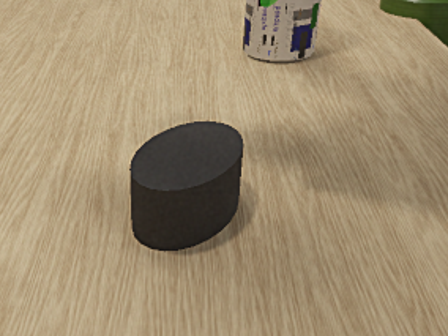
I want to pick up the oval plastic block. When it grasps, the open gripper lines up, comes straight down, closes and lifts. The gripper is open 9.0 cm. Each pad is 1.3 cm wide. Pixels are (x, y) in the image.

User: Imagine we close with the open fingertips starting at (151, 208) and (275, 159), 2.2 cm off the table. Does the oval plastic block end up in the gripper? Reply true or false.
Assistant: false
